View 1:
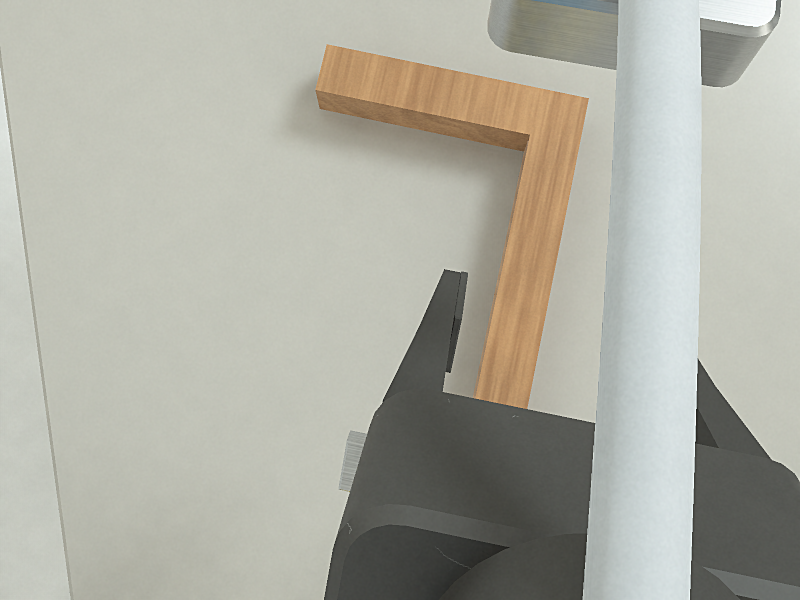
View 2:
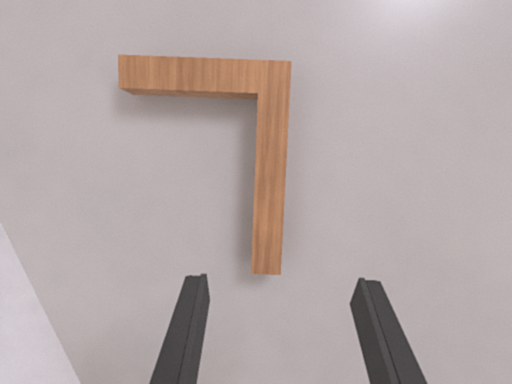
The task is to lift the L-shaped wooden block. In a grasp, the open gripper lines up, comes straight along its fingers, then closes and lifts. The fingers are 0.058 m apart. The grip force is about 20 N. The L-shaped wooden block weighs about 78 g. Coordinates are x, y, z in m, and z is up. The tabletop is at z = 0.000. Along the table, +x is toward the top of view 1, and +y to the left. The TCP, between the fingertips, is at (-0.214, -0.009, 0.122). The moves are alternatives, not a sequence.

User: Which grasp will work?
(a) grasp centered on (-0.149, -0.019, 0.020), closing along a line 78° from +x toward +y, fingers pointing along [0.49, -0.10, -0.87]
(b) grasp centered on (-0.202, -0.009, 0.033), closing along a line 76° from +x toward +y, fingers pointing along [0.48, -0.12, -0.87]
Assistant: (a)
